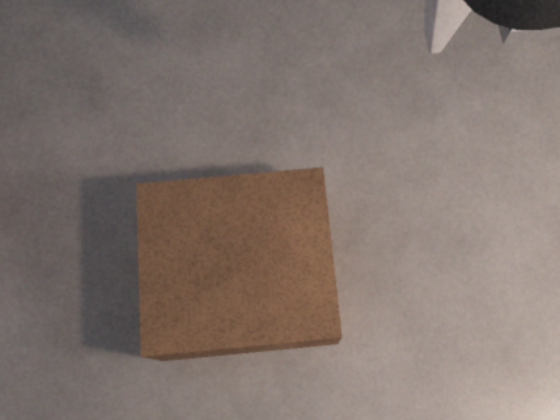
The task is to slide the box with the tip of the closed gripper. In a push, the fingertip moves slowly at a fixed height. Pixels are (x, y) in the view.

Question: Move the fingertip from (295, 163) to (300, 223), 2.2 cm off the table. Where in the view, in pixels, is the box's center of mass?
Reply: (240, 266)

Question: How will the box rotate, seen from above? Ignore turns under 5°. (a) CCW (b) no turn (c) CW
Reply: c
